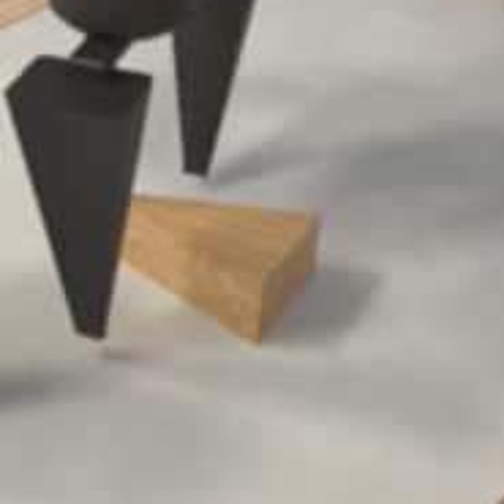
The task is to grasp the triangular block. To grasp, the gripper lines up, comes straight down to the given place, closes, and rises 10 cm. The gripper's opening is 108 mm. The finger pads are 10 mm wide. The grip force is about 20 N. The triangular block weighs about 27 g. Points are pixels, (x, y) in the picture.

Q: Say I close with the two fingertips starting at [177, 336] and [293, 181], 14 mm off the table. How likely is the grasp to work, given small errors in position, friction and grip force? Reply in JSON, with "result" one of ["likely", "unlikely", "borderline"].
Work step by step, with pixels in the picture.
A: Way in: clear.
The fingers overlap it by 11 mm from their tips.
Width at the pads: 38 mm
Once gripped, the pads press on it about 20° from head-on.
Weight: about 27 g
Center of mass: [225, 258], 4 mm horizontally from the middle of where it's gripped
The pads can hold that.
Answer: {"result": "likely"}
